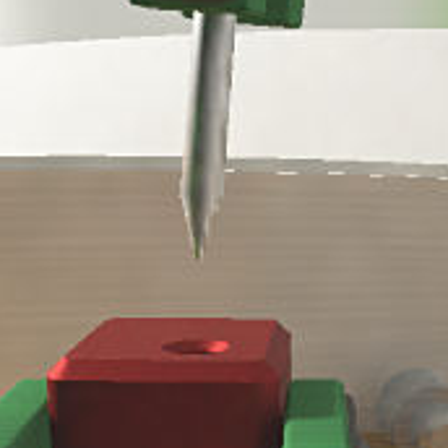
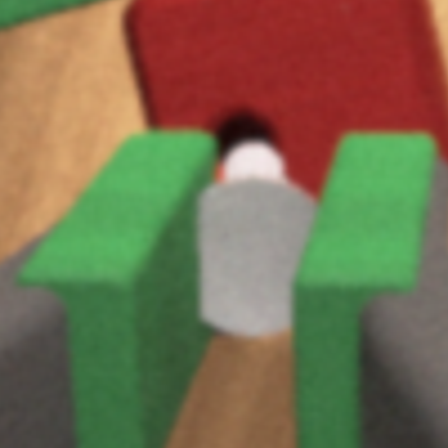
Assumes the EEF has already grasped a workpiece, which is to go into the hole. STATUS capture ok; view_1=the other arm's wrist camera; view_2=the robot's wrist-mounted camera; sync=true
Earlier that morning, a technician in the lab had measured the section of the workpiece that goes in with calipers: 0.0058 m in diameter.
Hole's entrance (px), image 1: (195, 346)
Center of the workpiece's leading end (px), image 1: (198, 259)
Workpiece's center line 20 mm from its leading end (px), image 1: (207, 112)
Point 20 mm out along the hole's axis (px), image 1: (192, 197)
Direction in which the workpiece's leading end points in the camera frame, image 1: [-0.07, 0.99, 0.11]
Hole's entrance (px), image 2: (239, 146)
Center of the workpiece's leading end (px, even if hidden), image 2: (253, 158)
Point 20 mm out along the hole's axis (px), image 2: (209, 176)
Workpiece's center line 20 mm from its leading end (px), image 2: (253, 197)
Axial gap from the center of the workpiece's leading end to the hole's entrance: 11 mm
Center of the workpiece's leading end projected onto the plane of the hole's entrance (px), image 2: (268, 141)
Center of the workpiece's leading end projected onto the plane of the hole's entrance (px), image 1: (199, 341)
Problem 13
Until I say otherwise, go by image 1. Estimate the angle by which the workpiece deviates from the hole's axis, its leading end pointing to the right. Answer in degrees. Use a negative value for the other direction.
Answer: -4
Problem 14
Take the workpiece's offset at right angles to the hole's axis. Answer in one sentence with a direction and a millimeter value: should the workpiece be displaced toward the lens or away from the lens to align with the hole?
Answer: It should be displaced 3 mm toward the lens.
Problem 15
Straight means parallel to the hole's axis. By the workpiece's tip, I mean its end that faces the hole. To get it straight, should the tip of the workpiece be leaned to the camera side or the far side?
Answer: Lean it 7° to the far side.
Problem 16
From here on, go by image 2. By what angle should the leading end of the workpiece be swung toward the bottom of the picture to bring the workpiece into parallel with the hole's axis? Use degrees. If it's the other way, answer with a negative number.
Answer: +2
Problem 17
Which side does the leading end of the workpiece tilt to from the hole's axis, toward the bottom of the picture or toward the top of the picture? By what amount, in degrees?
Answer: Up, 2°
